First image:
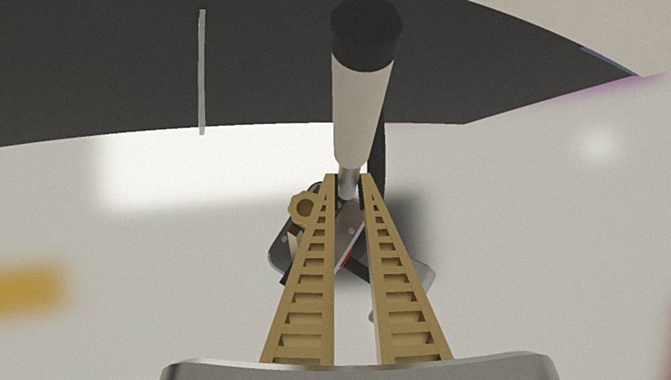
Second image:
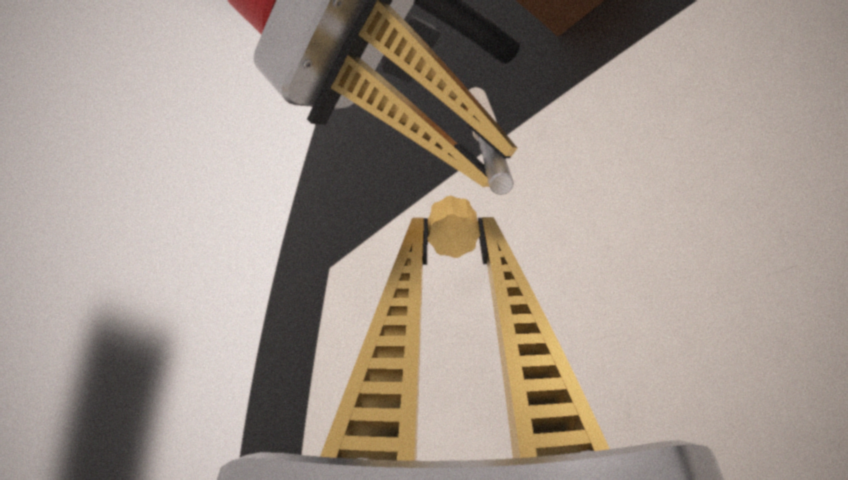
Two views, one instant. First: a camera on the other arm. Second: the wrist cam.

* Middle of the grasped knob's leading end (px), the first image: (305, 207)
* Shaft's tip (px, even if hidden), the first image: (346, 191)
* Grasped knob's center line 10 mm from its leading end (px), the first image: (307, 211)
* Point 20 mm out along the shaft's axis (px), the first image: (345, 200)
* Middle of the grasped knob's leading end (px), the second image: (452, 216)
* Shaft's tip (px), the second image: (501, 184)
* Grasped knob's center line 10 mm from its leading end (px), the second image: (453, 231)
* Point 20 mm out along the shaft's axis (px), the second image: (509, 213)
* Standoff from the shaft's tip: 0.2 mm
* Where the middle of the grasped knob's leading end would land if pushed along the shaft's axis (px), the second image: (452, 216)
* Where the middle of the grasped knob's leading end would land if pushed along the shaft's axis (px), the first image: (305, 207)
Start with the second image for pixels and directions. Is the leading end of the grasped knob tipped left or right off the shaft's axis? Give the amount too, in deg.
0°
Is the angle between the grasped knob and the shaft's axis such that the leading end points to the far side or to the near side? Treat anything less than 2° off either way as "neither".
neither
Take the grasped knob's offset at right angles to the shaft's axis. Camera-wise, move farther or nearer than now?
Nearer
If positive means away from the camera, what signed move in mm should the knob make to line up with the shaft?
-9.8 mm
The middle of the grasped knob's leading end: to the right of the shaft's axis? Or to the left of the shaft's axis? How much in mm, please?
19.6 mm left
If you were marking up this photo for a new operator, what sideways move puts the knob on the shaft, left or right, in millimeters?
Right, 19.6 mm
